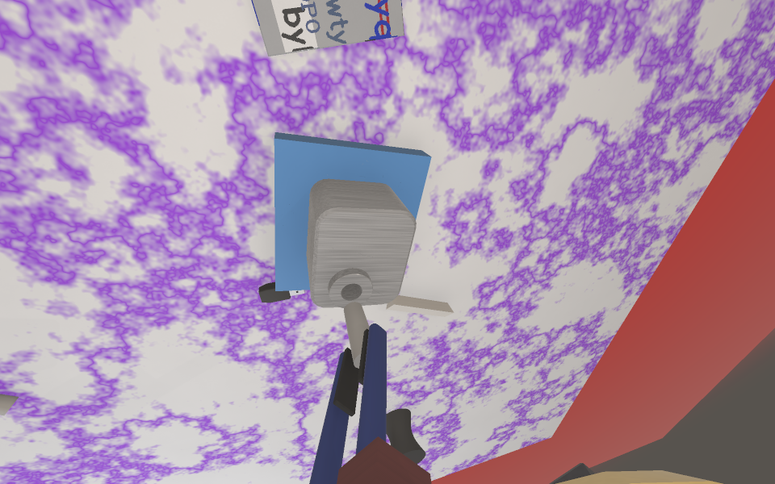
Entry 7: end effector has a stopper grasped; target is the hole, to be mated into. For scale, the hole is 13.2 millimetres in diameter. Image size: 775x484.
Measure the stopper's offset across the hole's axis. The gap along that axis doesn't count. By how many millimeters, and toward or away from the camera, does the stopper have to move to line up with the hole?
4.5 mm toward the camera.
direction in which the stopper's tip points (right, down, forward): [-0.28, -0.51, 0.81]
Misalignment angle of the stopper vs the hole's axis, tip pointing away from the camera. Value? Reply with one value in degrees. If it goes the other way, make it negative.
0
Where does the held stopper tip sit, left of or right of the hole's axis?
left
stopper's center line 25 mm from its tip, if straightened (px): (361, 342)
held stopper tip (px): (352, 309)
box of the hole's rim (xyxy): [340, 283, 362, 300]
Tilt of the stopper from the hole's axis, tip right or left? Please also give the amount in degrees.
0°
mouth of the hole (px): (351, 292)
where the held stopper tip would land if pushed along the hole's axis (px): (350, 298)
